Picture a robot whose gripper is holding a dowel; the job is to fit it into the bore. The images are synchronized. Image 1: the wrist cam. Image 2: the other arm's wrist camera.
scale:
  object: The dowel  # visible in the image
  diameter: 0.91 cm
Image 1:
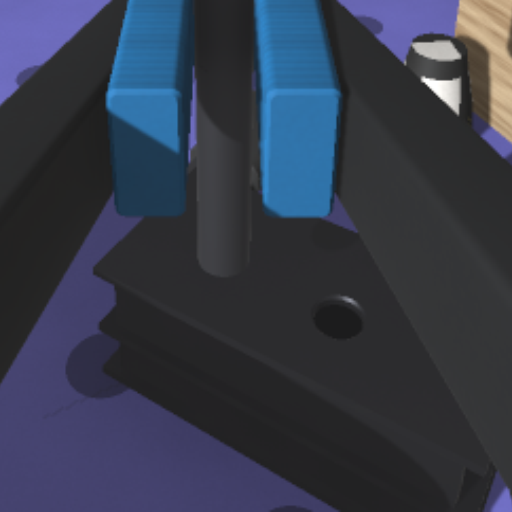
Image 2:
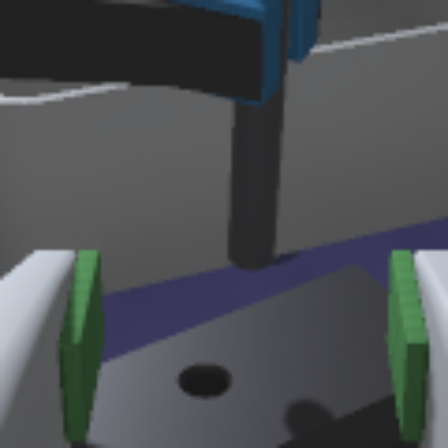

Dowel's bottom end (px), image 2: (250, 259)
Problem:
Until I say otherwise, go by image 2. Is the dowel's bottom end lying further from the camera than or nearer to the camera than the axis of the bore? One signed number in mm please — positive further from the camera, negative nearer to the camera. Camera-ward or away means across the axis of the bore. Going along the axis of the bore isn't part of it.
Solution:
19.5
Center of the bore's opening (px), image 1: (338, 316)
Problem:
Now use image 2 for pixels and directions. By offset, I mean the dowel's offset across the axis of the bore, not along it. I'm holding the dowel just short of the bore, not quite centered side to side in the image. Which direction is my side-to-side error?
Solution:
Rightward.
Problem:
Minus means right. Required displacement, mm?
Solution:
8.3 mm
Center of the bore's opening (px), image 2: (205, 380)
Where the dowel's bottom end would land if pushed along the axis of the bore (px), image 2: (249, 317)
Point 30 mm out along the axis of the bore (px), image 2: (205, 248)
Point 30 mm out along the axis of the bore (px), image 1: (350, 188)
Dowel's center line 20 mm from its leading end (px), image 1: (224, 169)
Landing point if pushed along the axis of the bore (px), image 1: (223, 318)
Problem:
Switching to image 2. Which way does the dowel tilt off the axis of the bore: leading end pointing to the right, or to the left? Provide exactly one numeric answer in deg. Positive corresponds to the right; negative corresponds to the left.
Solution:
-1.3
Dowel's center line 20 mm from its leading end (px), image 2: (255, 170)
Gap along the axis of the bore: 13.9 mm
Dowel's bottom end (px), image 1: (224, 262)
